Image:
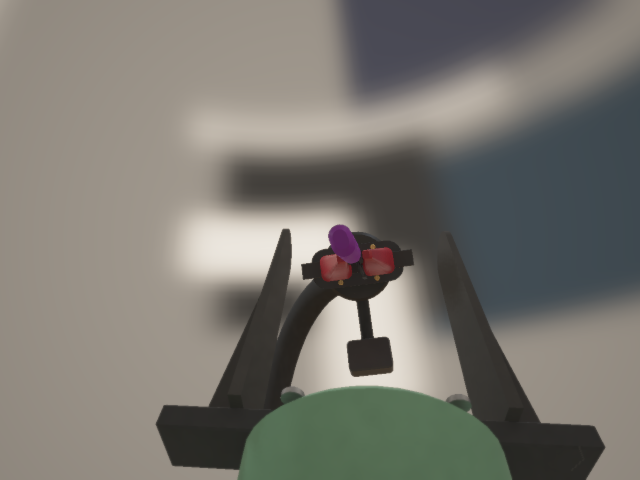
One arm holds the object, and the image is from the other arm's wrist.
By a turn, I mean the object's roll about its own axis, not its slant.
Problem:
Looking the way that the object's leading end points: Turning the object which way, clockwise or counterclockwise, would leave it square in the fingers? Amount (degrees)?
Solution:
Counterclockwise, 15°
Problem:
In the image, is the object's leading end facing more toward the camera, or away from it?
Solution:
Toward
